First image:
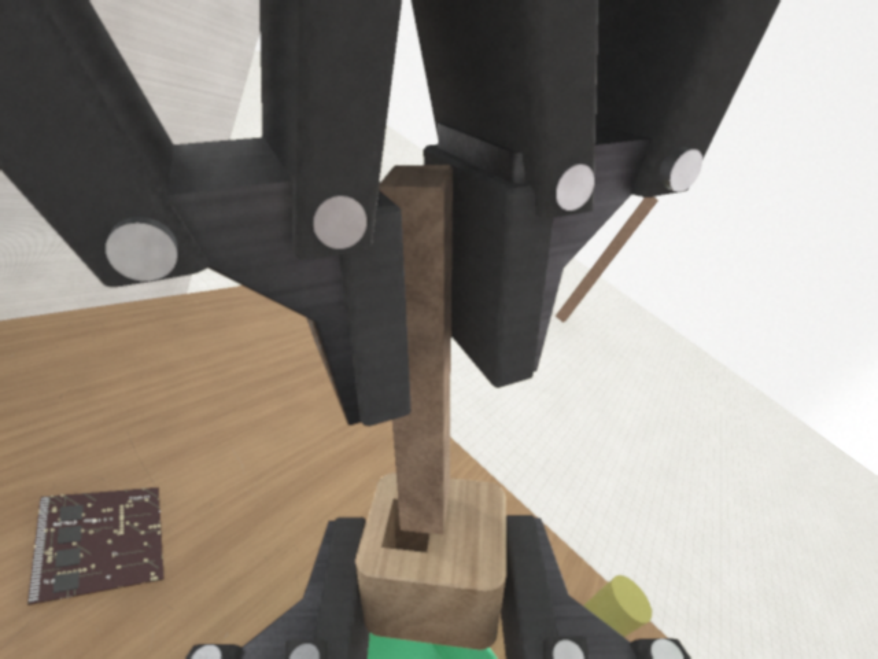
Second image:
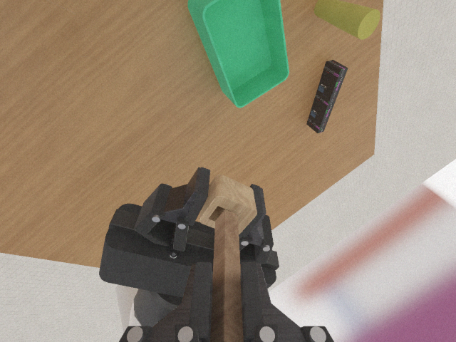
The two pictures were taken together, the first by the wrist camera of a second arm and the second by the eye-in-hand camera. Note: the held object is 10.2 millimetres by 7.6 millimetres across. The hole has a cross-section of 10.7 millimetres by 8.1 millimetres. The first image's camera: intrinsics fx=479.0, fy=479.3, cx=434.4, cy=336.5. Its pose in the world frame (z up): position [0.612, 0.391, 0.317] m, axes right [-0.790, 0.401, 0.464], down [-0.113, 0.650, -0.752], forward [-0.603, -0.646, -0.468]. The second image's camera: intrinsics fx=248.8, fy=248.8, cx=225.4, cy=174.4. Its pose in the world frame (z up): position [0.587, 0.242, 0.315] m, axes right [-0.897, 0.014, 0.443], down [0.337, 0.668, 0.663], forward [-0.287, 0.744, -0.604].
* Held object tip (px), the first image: (426, 509)
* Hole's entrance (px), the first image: (409, 524)
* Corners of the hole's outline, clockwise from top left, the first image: (392, 498), (434, 502), (427, 553), (380, 547)
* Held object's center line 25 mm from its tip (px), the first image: (423, 406)
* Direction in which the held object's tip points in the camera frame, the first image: [0.01, 0.84, 0.55]
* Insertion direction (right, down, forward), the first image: [0.00, 0.85, 0.52]
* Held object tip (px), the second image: (226, 217)
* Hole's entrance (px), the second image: (219, 215)
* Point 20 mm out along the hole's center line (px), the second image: (219, 245)
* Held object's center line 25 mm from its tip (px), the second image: (226, 258)
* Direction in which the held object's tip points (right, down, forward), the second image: [0.00, -0.60, 0.80]
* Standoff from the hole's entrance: 2 mm
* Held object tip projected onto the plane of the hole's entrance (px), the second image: (226, 214)
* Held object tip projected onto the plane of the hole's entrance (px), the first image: (426, 516)
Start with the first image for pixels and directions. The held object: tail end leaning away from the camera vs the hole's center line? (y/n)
No
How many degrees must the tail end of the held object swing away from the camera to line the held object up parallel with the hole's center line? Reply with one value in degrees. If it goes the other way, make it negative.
+2
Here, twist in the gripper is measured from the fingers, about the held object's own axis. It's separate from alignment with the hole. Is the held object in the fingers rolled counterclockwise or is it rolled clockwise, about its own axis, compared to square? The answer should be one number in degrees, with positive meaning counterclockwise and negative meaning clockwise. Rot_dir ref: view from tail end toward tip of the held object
-31
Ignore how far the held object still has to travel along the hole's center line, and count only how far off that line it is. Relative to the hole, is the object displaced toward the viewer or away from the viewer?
Away from the viewer
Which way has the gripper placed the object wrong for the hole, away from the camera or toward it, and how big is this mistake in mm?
Away from the camera, 2 mm.
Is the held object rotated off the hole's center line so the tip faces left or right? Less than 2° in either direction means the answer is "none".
none
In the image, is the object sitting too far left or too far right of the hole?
Right
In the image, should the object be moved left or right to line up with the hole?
Left
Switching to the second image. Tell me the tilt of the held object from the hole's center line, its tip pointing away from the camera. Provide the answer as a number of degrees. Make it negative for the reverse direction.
-1
